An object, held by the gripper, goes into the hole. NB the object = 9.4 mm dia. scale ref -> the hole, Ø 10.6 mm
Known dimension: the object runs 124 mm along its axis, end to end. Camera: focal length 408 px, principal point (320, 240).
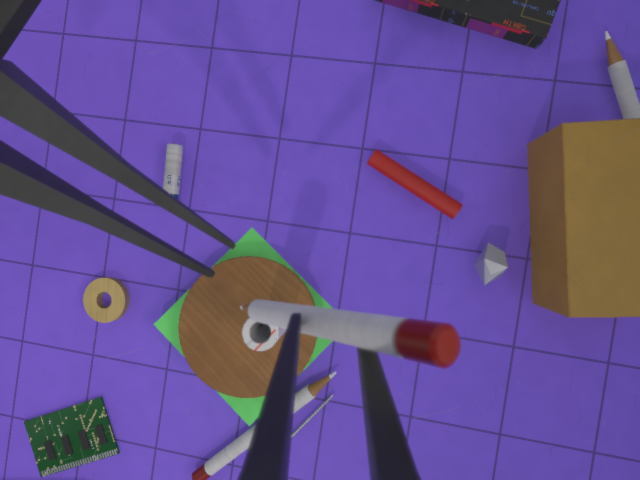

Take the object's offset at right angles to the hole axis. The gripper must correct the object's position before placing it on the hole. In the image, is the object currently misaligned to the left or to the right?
To the left
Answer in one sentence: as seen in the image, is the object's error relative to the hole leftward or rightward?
Its error is leftward.
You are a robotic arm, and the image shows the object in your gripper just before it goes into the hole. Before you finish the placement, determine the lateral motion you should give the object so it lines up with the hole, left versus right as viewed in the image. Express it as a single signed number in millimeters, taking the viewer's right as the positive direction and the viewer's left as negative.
+8 mm
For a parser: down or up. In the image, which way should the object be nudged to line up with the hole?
down
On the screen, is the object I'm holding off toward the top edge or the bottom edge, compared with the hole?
top
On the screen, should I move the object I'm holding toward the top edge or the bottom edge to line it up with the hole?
bottom
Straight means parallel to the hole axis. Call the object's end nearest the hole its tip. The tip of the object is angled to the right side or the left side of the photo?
It is angled to the left side.
